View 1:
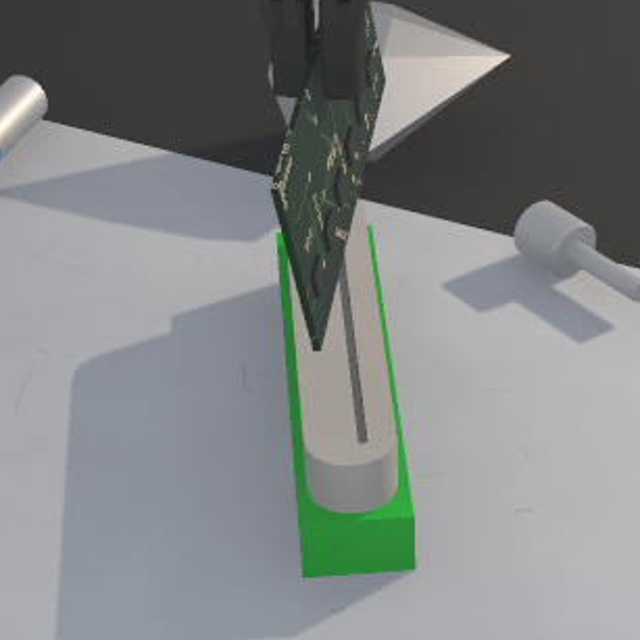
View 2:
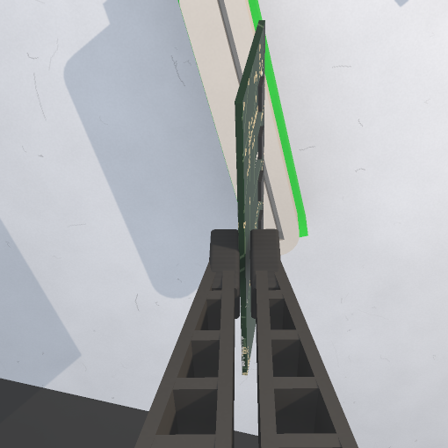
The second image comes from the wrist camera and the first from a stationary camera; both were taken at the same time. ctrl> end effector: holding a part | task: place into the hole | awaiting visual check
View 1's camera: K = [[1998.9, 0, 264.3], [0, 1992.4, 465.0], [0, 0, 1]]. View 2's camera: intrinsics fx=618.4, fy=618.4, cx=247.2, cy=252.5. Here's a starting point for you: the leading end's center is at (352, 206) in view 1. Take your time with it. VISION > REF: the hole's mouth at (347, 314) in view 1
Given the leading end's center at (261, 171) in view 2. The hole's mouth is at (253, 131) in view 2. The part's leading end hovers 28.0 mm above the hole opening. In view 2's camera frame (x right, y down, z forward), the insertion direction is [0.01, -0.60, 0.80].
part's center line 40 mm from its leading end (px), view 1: (315, 48)
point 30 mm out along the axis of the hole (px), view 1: (341, 198)
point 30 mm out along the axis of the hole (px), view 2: (254, 175)
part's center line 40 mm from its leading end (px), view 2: (242, 265)
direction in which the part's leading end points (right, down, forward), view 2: [0.13, -0.68, 0.72]
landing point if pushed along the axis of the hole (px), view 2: (260, 130)
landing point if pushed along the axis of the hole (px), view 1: (357, 315)
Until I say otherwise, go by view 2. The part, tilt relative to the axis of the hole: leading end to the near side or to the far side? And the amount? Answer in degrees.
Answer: near side, 6°
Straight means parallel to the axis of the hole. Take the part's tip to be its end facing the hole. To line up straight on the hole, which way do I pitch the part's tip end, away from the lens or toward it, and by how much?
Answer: Away from the lens, 6°
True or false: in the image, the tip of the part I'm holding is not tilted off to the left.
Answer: True
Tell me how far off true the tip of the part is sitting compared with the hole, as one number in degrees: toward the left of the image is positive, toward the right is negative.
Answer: -7°
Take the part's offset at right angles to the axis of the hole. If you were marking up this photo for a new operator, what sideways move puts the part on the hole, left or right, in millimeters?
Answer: Left, 2.1 mm
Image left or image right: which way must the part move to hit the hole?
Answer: Image left
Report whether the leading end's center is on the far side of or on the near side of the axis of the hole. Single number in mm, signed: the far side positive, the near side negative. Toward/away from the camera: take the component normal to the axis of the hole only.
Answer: -0.1
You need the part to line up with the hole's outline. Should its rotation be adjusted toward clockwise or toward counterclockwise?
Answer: It should be adjusted toward counterclockwise.
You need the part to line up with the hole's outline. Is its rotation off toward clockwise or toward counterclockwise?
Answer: It's off toward clockwise.
